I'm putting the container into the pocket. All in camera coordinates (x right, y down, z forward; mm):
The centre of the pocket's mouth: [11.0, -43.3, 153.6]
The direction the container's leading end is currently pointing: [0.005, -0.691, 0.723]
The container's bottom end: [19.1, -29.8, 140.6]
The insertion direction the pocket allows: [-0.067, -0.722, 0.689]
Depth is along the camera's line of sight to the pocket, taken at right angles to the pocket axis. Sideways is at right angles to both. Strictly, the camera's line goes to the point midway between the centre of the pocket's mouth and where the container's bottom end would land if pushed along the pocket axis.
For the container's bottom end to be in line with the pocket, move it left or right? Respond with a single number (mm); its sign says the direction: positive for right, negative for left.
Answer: -6.5

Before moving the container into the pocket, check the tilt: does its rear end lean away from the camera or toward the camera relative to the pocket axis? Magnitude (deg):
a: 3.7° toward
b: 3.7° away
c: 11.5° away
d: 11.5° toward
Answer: a

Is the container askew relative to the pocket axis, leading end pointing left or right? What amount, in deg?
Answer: 3.2° right
